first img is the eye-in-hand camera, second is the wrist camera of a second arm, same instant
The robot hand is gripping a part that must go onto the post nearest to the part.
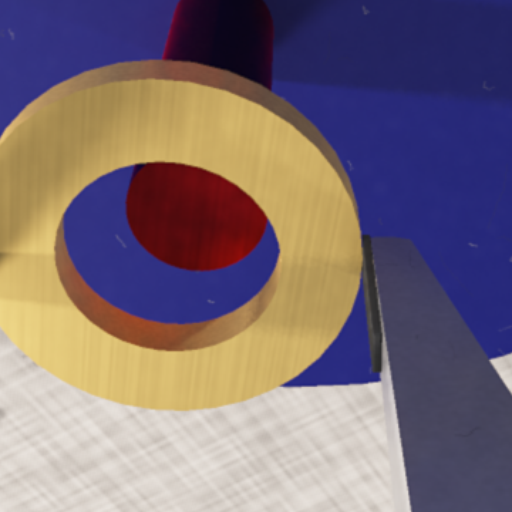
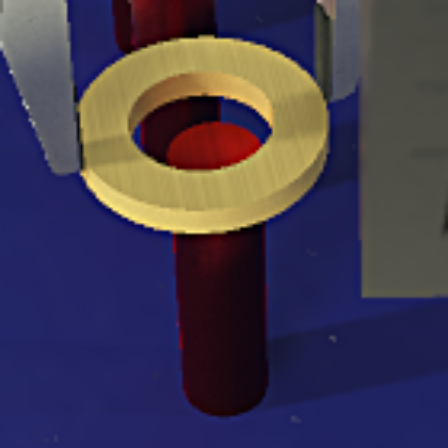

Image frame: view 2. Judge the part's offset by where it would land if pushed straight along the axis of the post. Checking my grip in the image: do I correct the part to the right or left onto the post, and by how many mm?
Right, 2 mm

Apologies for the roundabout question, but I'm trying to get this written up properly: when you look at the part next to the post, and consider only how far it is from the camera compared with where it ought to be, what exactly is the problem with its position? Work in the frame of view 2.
It's too close to the camera

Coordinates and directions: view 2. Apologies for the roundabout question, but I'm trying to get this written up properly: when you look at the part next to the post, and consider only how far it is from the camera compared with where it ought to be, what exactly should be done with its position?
Move it farther from the camera
